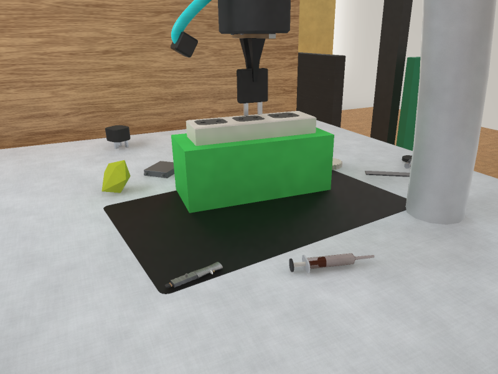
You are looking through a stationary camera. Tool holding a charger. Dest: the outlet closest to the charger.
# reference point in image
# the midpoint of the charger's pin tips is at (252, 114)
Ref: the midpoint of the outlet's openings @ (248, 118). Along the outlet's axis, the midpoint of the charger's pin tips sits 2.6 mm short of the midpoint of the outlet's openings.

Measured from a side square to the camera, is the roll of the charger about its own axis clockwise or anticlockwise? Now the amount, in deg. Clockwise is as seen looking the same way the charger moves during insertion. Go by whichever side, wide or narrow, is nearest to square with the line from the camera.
23.5° anticlockwise
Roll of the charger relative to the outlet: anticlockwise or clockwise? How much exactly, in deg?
2.4° anticlockwise
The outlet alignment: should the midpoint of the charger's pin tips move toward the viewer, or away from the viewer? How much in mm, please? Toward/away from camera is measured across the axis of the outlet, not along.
Can't tell exactly from this view: somewhere between 30.0 mm toward and 1.0 mm toward. A closer look or another angle would help.
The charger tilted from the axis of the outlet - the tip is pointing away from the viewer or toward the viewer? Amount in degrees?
0.0°
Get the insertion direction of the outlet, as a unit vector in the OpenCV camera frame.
[0.01, 0.93, 0.37]
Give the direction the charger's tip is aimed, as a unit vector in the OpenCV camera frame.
[0.01, 0.93, 0.37]
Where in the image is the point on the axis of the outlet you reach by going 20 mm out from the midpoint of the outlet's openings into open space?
(248, 104)
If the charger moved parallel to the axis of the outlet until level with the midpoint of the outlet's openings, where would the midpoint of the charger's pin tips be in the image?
(252, 116)
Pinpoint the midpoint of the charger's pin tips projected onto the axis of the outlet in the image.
(248, 116)
